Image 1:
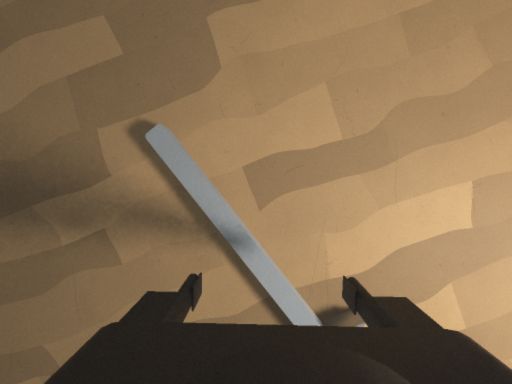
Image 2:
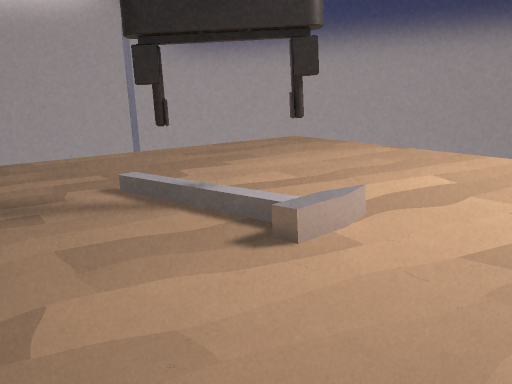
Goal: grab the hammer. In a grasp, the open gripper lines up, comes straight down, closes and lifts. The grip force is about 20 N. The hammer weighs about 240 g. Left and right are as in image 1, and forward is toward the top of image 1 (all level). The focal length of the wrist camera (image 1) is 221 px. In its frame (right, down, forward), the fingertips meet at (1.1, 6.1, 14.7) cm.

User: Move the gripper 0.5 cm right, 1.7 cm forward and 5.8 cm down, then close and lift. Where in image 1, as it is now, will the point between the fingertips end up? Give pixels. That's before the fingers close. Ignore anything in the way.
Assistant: (274, 235)

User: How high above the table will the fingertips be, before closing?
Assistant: 0.7 cm

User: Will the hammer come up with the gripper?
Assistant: No
